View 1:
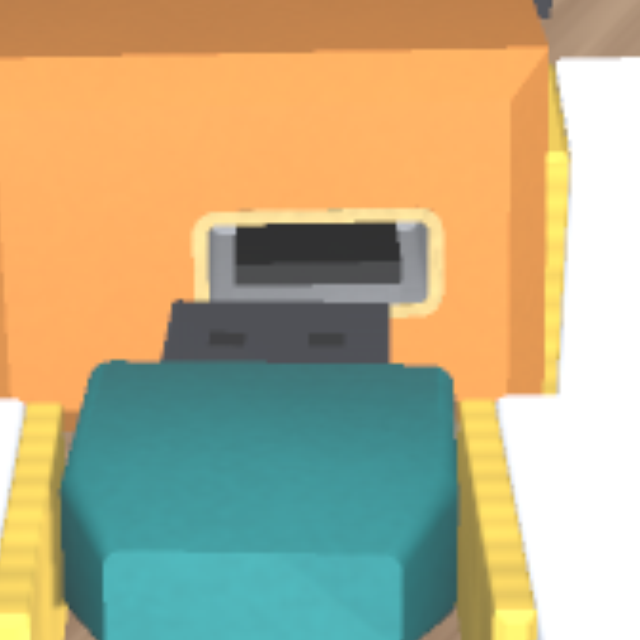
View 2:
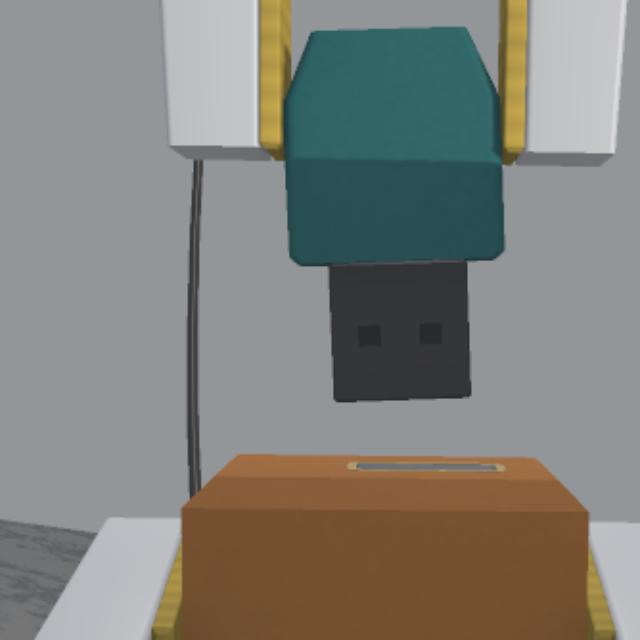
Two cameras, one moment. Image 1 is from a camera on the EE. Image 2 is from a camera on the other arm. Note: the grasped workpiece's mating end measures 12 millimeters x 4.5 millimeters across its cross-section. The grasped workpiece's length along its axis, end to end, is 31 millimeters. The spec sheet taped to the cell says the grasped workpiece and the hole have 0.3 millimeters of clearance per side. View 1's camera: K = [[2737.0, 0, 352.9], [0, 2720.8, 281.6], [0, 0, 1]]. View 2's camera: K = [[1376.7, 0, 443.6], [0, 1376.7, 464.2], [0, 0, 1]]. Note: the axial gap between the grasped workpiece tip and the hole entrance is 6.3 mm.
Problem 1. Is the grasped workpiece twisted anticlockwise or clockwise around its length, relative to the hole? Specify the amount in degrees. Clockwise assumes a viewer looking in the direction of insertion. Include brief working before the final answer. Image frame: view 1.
Across its tip, its midline runs from [173, 335] to [390, 338]
Matched to the hole, that would run from [173, 337] to [390, 336]
So it's rolled about 1° clockwise
Answer: Clockwise, 1°
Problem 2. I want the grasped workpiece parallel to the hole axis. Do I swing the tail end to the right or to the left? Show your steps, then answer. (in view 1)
Tip at [281, 337]
30 mm back along its center line: [254, 594]
If it were straight, that would be at [287, 594]
The difference has a component of 33.3 px to the left
At about 22.2 px/mm, that's 33.3 / 22.2 = 1.5 mm
Its tail end leans asin(1.5 / 30) = 3° that way, so its tip points to the right
Answer: Right
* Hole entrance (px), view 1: [318, 264]
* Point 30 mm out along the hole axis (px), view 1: [332, 495]
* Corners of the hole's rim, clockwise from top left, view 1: [206, 225], [428, 220], [428, 303], [209, 308]
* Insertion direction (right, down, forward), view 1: [-0.03, -0.37, 0.93]
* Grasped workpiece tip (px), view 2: [402, 398]
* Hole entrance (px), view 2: [426, 467]
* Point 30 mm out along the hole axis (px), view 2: [431, 129]
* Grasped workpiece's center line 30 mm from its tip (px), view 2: [389, 51]
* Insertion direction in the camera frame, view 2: [-0.02, 0.99, 0.11]
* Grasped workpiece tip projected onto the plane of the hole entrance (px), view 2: [402, 469]
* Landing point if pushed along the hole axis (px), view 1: [280, 295]
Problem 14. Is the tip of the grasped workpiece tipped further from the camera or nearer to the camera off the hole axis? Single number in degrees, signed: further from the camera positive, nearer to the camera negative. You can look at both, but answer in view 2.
0
